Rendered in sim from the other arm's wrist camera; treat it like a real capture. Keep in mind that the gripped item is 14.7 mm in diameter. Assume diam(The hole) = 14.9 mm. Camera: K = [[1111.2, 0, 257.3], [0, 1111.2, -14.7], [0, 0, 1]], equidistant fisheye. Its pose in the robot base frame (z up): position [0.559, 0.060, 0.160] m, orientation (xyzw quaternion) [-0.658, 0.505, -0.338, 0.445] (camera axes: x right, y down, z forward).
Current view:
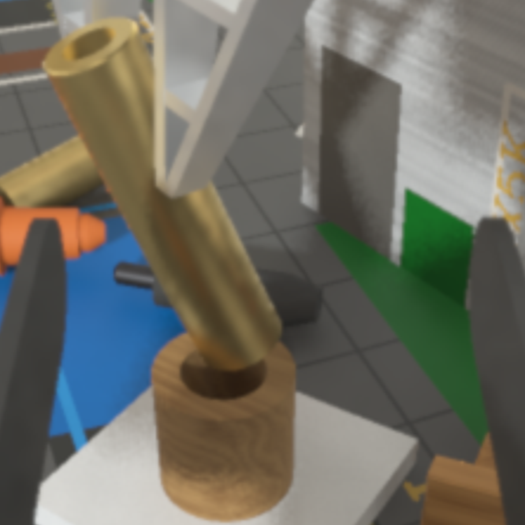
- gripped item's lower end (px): (240, 338)
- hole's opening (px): (223, 370)
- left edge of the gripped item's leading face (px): (200, 350)
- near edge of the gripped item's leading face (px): (242, 368)
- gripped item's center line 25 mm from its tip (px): (183, 229)
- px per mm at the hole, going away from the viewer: 3.9
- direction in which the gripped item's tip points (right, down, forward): [0.35, 0.85, 0.40]
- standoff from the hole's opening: 5.1 mm
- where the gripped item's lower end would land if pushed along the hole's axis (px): (241, 361)

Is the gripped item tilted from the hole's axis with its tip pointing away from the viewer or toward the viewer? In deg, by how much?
away, 2 degrees

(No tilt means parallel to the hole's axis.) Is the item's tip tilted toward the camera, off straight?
No.

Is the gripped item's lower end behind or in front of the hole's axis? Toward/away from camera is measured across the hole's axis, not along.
behind

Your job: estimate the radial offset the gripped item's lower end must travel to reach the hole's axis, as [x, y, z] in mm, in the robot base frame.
[-3.2, 2.2, 0.0]

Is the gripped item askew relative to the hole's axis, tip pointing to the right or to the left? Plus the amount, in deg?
right, 20 degrees

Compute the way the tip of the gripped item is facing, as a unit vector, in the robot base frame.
[0.14, -0.32, -0.94]

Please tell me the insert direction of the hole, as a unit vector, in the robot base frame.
[0.00, 0.00, -1.00]

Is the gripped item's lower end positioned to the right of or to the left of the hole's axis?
right

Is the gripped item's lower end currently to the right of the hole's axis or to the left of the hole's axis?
right

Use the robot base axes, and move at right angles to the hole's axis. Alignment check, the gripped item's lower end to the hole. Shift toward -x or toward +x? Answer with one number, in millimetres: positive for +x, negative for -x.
-3.2
